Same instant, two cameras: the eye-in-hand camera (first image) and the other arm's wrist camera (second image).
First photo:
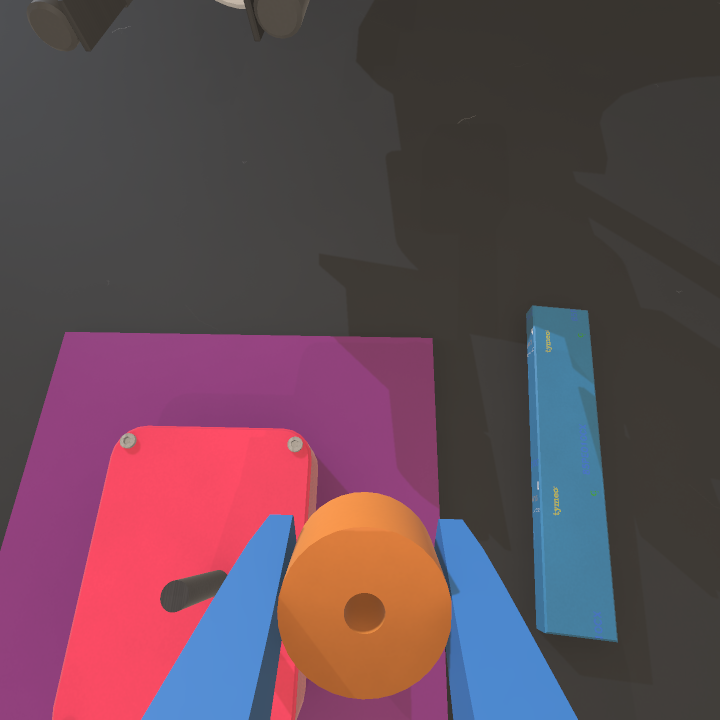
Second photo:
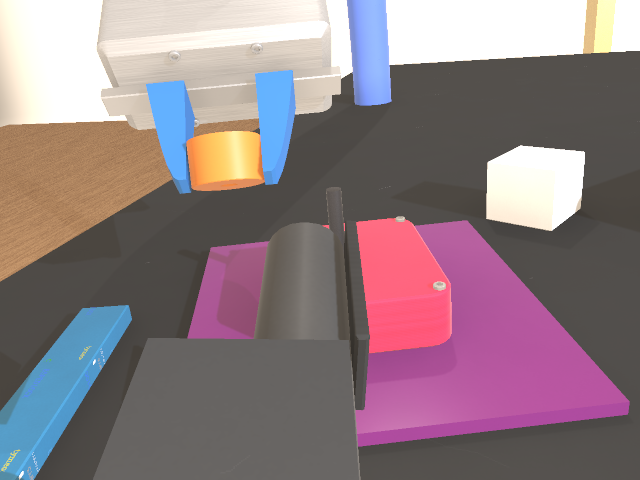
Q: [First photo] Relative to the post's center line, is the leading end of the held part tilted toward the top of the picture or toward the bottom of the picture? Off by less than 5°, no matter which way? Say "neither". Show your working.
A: Leading end at (364, 561)
10 mm back along its center line: (364, 586)
If it were straight, that would be at (364, 564)
The difference has a component of 22.6 px toward the bottom of the picture
At about 5.8 px/mm, that's 22.6 / 5.8 = 3.9 mm
Its rear end leans asin(3.9 / 10) = 23° that way, so its leading end points toward the top of the picture
So: Up

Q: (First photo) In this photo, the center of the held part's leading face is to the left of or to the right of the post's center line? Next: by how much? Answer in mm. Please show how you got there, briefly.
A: Leading end at (364, 561), post at (174, 596)
Gap along the axis ≈ 8.9 mm
Pushed straight on, it lands at (364, 558)
Its miss has a component of 187.1 px right
Scale that way ≈ 4.35 px/mm
Offset = 187.1 / 4.35 = 43.0 mm
So: Right, 43.0 mm

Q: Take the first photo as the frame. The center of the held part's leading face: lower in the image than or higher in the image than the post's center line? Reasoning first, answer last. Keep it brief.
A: Leading end at (364, 561), post at (174, 596)
Gap along the axis ≈ 8.9 mm
Pushed straight on, it lands at (364, 558)
Its miss has a component of 37.5 px toward the top of the picture
Scale that way ≈ 4.86 px/mm
Offset = 37.5 / 4.86 = 7.7 mm
So: Higher
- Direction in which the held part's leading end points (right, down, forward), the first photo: [0.01, -0.02, 1.00]
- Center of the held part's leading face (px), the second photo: (229, 185)
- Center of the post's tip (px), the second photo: (333, 189)
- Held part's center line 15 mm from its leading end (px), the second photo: (224, 148)
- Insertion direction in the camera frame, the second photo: [0.09, 0.92, 0.37]
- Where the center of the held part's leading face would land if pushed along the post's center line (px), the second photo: (232, 205)

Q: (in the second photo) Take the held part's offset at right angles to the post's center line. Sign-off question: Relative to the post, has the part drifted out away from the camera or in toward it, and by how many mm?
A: In toward the camera, 7.9 mm
